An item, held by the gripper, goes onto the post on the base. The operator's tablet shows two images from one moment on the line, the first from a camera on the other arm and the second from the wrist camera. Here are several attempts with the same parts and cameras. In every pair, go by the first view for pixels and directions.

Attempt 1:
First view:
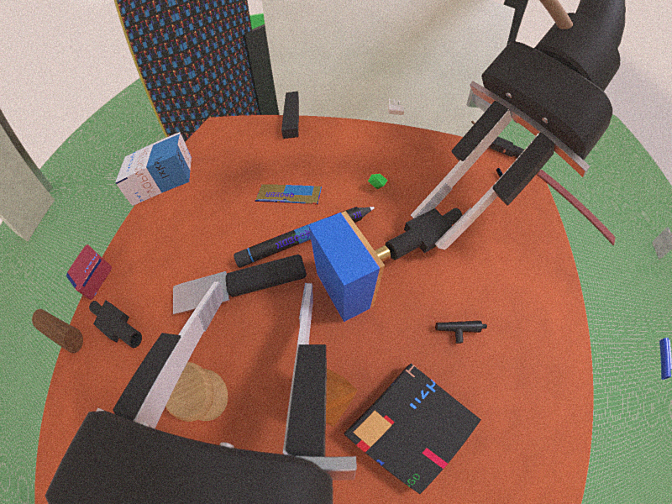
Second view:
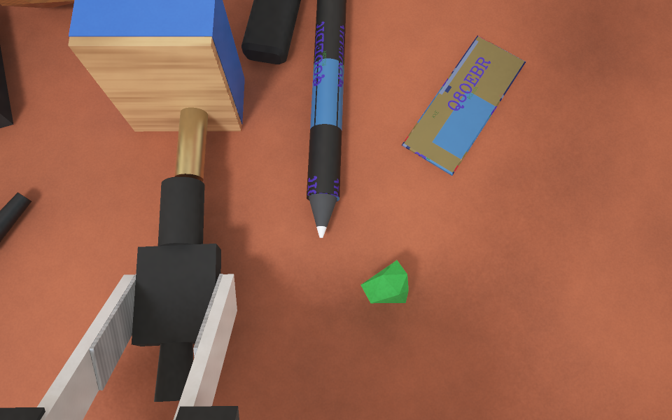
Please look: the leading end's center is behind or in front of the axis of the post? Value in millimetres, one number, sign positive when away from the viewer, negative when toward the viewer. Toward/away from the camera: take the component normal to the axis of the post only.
-1.9
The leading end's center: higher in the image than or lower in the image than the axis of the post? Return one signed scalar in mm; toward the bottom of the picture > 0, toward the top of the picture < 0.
0.8
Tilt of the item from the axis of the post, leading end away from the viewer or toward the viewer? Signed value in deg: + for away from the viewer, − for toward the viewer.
-1
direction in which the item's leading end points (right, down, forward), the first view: [-0.87, 0.43, -0.25]

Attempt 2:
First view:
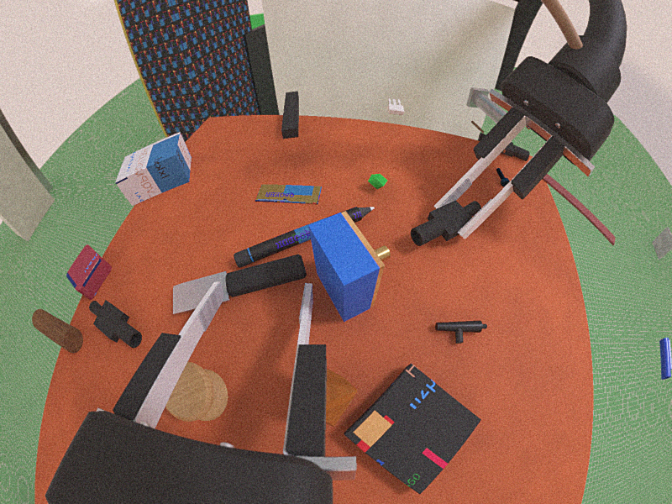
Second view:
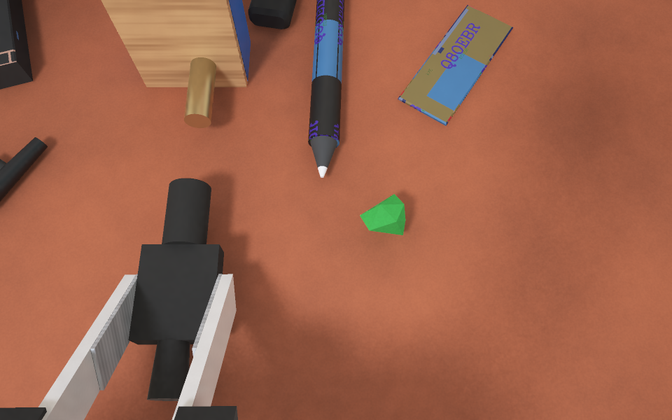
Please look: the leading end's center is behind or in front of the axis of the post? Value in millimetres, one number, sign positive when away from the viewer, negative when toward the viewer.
0.0
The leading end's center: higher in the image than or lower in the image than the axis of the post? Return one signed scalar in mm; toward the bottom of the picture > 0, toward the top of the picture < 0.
0.0
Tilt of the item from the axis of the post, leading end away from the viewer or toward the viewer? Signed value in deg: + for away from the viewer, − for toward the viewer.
0
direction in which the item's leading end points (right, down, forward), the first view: [-0.89, 0.40, -0.23]

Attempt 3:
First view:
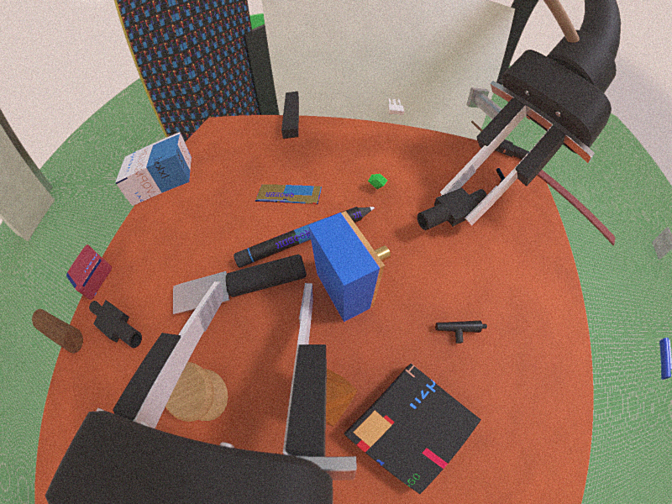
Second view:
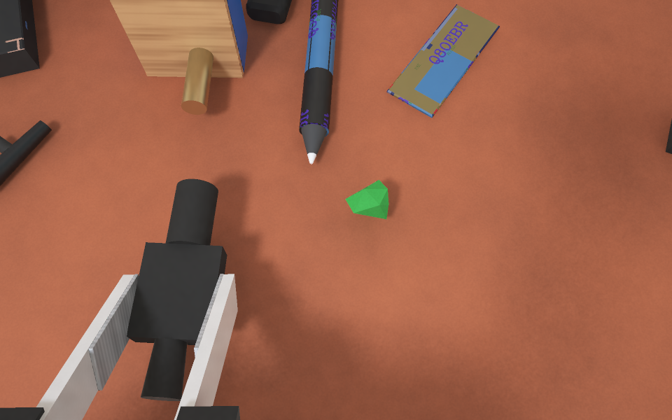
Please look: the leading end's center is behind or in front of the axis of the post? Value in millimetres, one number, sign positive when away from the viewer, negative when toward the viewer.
-1.5
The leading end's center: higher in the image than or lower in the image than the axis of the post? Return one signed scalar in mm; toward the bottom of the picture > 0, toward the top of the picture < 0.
-9.1
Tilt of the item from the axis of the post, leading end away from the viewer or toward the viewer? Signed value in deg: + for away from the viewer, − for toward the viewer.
2
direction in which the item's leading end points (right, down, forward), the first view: [-0.90, 0.38, -0.20]

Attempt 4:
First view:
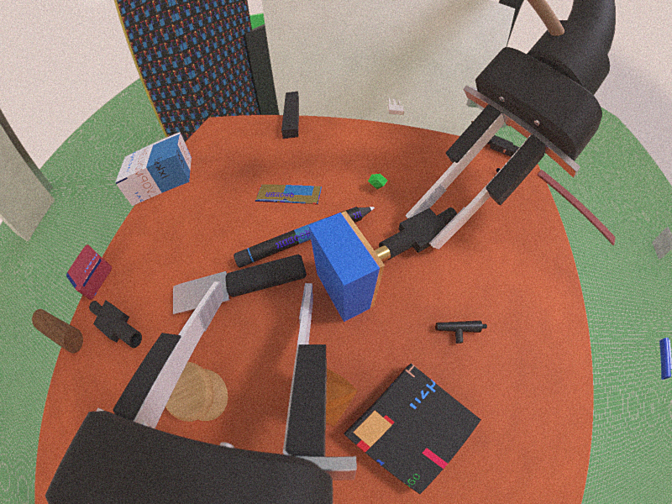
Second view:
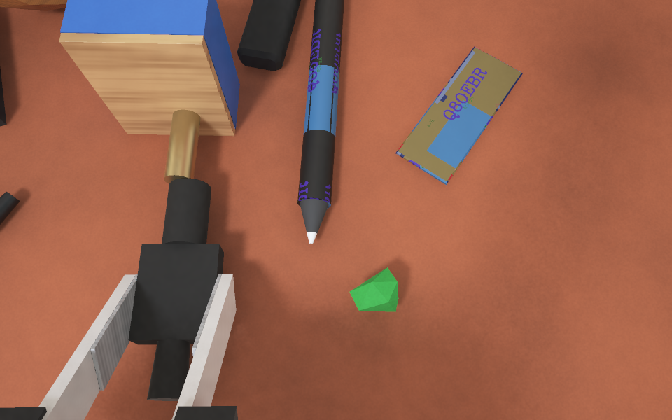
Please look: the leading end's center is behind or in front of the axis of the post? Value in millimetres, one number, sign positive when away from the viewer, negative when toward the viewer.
5.1
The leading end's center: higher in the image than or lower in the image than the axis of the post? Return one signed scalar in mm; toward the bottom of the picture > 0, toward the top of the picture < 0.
-1.3
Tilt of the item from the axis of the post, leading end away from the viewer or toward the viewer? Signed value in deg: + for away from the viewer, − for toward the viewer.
2
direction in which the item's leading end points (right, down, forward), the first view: [-0.87, 0.44, -0.21]
